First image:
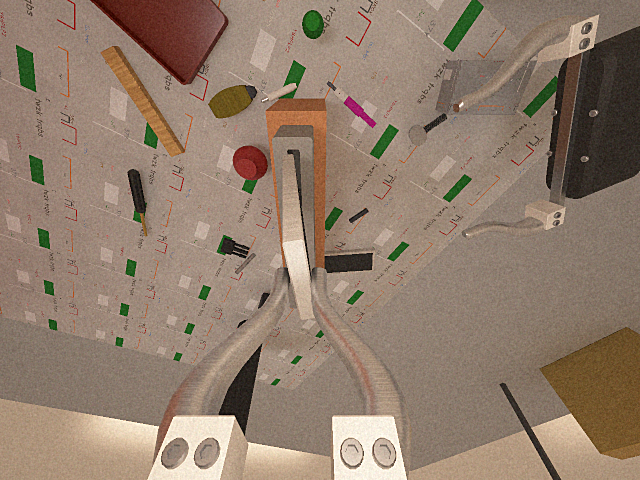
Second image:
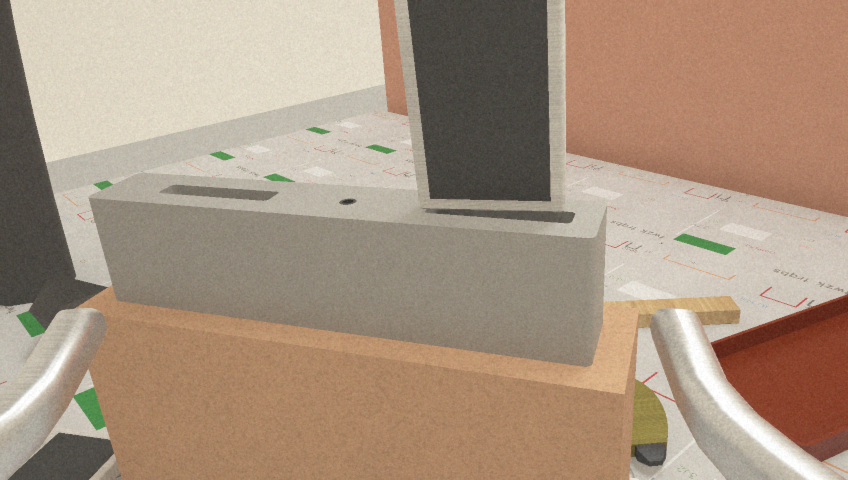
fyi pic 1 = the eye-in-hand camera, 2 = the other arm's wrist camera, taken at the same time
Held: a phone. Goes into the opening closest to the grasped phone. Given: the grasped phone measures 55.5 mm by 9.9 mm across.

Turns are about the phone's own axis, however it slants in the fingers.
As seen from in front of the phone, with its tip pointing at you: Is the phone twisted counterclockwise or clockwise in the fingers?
Clockwise
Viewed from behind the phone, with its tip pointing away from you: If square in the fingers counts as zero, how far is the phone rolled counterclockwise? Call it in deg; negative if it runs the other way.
5.8
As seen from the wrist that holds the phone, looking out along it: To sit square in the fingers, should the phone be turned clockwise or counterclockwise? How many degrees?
5.8° clockwise
